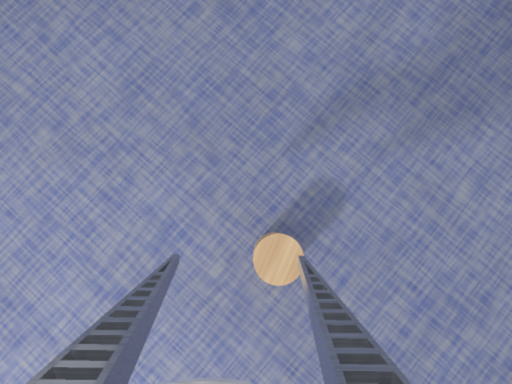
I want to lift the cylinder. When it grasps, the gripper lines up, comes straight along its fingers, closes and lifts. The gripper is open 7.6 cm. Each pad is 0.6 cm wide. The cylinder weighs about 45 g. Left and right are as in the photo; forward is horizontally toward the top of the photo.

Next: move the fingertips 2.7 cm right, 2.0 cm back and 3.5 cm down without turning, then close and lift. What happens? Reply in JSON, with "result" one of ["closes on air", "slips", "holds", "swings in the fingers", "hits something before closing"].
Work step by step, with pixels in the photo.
Open fingertips: [225, 280] and [326, 282]
Their height above the table: 6.6 cm
Way in: clear.
Between the pads: nothing. They close 0.7 cm short of it.
Answer: {"result": "closes on air"}

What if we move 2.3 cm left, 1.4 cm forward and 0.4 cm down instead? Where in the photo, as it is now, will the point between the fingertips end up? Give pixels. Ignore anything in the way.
[204, 236]

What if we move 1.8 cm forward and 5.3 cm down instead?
[242, 230]

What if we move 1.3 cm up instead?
[237, 261]

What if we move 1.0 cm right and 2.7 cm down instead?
[254, 254]

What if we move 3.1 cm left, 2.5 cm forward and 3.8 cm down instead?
[202, 221]

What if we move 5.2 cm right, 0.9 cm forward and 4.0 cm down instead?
[307, 241]

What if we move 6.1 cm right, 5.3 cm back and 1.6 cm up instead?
[344, 357]

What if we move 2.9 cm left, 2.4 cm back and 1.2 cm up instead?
[187, 302]
